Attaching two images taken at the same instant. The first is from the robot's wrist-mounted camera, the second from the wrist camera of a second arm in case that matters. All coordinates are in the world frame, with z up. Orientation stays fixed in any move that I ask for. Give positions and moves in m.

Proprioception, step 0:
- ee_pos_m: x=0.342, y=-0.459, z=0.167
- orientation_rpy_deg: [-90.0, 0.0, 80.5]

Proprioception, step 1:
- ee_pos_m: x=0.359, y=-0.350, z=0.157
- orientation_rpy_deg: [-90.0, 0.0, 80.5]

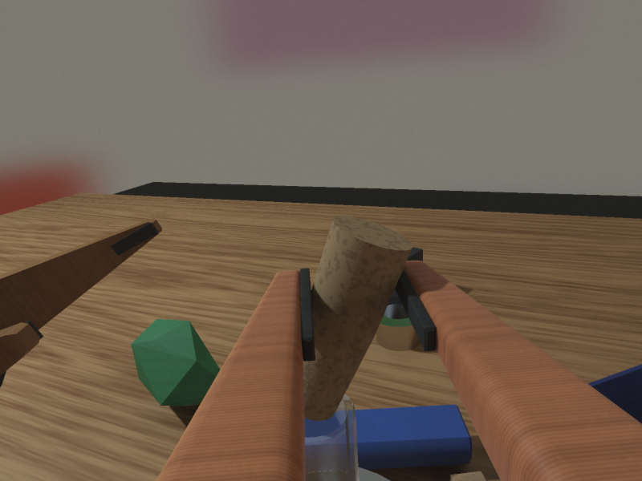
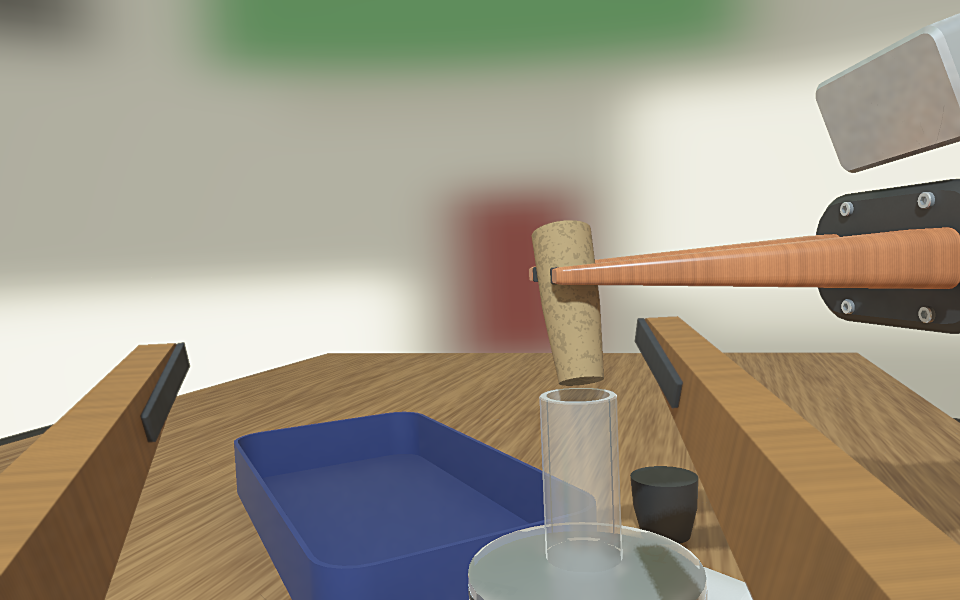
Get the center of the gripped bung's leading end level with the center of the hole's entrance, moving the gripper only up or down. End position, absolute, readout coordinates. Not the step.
x=0.359, y=-0.350, z=0.153

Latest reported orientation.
[-90.0, 0.0, 80.5]

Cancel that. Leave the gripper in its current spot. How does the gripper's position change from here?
x=0.000, y=0.000, z=0.000

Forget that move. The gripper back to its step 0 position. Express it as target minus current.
x=-0.017, y=-0.109, z=0.010
